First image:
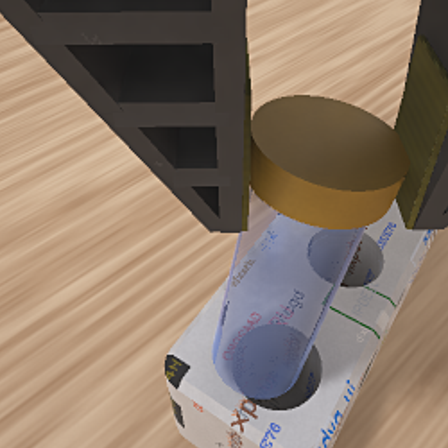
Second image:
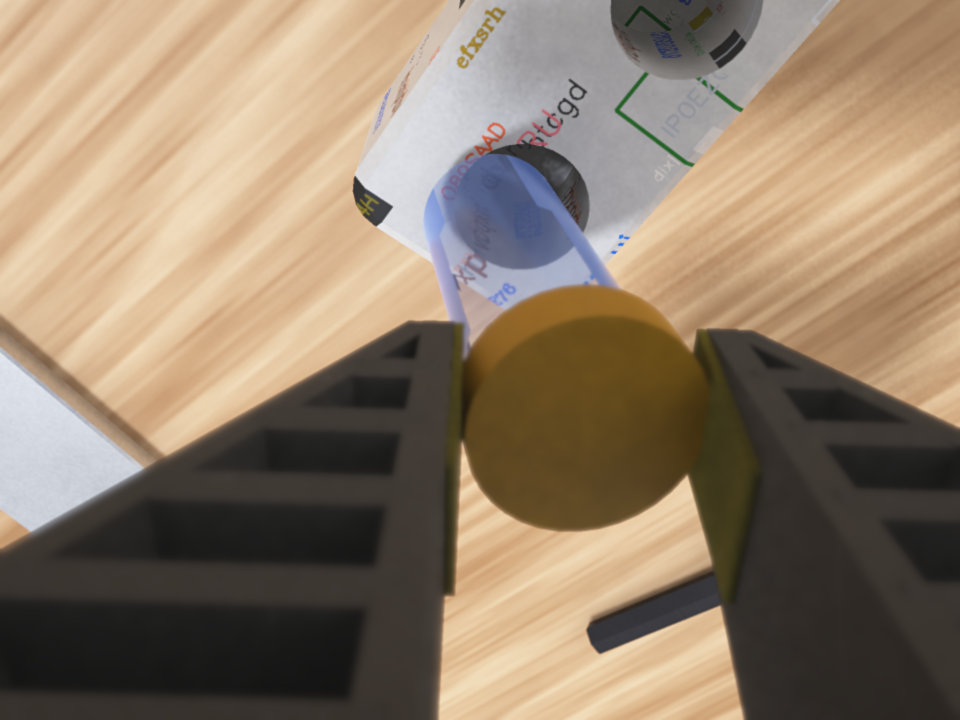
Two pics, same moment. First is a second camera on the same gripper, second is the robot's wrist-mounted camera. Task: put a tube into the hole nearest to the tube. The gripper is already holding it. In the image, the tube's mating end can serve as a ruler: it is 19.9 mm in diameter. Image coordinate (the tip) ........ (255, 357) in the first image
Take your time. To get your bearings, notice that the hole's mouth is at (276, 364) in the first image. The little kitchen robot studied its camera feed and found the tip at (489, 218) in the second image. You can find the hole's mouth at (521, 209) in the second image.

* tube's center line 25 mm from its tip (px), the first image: (279, 286)
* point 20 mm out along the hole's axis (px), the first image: (282, 318)
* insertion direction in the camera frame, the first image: [0.00, 0.72, 0.70]
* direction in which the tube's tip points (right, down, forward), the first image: [-0.15, 0.76, 0.63]
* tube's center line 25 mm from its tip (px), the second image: (521, 284)
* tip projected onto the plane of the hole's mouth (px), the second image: (489, 208)
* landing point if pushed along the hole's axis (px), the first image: (255, 365)
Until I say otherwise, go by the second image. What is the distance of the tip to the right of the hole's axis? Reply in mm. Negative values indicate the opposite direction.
-4.8
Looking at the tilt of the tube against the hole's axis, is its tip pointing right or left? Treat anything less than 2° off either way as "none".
left
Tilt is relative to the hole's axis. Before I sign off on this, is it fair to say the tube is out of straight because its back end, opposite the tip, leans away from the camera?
No
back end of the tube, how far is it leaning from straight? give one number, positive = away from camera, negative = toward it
-4°
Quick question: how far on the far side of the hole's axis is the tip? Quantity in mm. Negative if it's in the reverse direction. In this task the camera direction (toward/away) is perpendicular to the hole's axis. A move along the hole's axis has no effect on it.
-0.3
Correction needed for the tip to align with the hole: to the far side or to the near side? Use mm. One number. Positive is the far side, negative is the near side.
0.3
